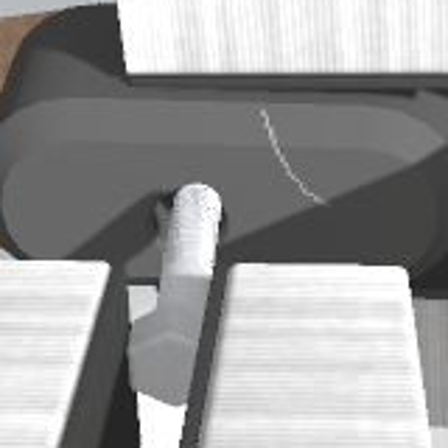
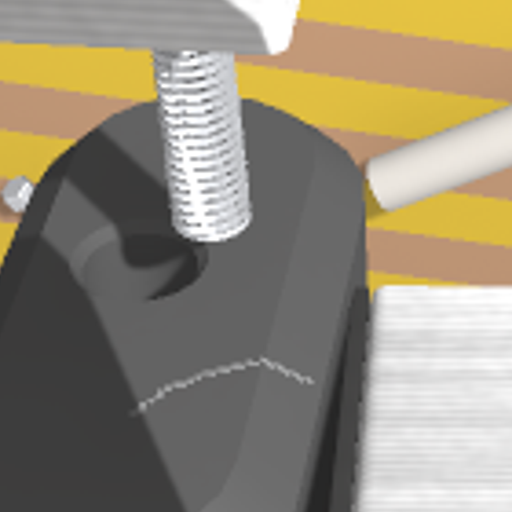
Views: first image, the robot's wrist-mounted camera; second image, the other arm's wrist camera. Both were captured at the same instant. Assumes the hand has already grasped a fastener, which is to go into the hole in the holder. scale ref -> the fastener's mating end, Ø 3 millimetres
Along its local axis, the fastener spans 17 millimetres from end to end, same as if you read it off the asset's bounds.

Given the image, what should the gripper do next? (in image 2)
Move the fastener 2.9 mm left and 1.7 mm to the far side. Then guide it straight in.
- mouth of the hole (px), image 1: [186, 223]
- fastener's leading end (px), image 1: [197, 202]
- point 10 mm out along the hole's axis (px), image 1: [174, 311]
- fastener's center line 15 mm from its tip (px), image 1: [175, 348]
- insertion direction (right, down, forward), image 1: [0.00, -0.56, 0.83]
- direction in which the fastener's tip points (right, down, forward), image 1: [0.02, -0.59, 0.81]
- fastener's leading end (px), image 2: [212, 220]
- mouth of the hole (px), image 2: [139, 259]
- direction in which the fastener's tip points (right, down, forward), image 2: [0.04, 0.79, 0.61]
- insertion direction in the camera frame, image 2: [0.01, 0.78, 0.63]
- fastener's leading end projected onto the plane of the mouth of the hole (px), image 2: [217, 278]
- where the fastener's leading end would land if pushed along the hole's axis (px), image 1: [200, 180]
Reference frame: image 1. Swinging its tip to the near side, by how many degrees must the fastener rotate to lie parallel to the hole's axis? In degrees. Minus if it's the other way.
-2
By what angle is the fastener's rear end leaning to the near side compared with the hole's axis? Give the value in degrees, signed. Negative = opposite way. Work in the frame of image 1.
-2
